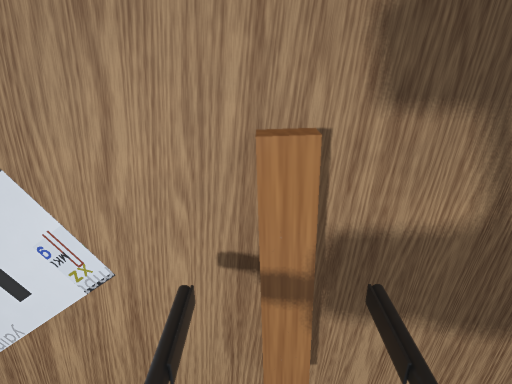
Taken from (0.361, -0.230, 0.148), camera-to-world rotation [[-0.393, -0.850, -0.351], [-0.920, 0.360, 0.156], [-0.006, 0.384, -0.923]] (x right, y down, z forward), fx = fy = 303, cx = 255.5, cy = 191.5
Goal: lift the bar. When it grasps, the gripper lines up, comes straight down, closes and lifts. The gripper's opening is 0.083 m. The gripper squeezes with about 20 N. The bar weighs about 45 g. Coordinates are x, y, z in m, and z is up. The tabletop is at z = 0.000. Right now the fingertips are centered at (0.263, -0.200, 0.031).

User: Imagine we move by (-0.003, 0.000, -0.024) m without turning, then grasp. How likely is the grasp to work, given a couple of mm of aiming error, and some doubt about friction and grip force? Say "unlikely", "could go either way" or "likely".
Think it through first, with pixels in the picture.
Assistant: Open fingertips: (206, 268) and (354, 267)
Their height above the table: 0.008 m
Way in: clear.
The fingers overlap it by 0.009 m from their tips.
Width at the pads: 0.028 m
Once gripped, the pads press on it head-on.
Weight: about 45 g
Center of mass: (286, 274), 0.004 m horizontally from the middle of where it's gripped
The pads can hold that.
Answer: likely

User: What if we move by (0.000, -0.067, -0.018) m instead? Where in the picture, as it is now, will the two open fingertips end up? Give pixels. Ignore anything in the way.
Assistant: (318, 228) and (484, 227)
